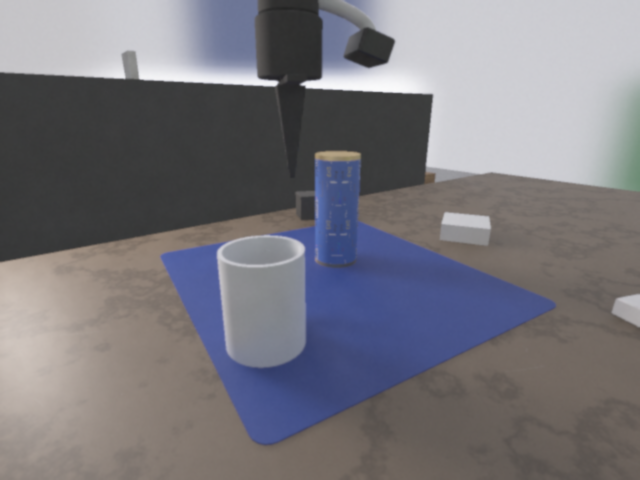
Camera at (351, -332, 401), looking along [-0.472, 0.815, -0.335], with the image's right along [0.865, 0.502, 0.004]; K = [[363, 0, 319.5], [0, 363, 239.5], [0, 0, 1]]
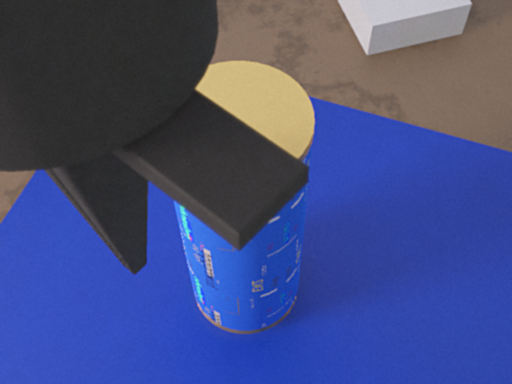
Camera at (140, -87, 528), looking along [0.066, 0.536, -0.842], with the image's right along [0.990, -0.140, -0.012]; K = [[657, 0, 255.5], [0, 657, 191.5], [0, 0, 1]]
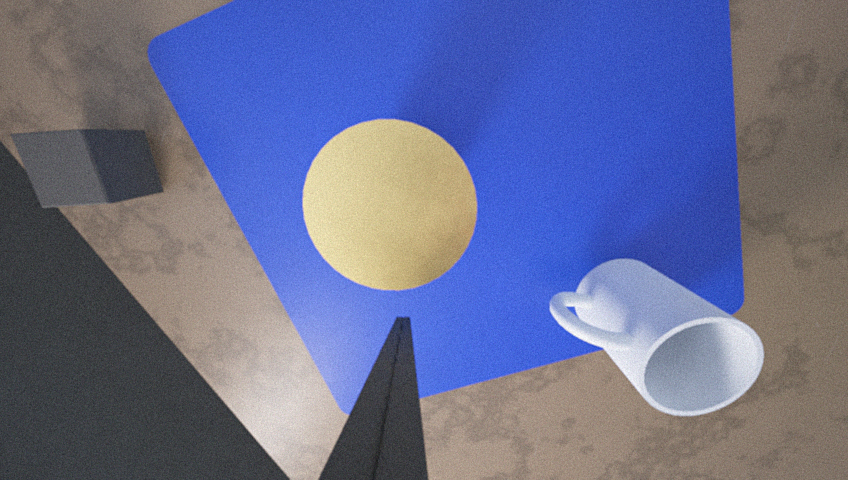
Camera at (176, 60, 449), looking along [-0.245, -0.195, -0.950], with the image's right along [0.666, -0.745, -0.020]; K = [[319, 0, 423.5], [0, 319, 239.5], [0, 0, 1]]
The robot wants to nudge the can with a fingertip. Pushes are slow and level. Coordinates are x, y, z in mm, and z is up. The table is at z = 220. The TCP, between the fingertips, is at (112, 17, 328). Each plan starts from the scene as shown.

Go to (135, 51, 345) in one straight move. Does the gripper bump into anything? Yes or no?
Yes

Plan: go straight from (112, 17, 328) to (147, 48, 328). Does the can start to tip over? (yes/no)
yes

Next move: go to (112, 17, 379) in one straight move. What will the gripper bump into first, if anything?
Nothing
